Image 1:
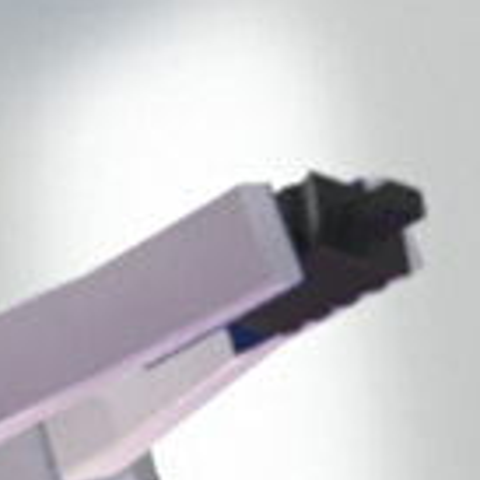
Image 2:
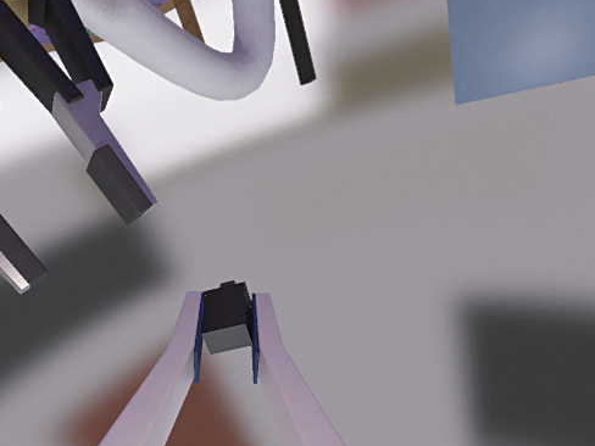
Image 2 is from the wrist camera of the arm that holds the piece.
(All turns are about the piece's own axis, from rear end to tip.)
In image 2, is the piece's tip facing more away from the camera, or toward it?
away

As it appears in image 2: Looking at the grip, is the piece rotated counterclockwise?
yes

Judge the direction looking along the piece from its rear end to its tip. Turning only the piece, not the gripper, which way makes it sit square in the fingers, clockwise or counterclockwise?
clockwise

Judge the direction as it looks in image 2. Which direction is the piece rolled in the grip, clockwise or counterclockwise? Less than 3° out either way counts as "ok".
counterclockwise
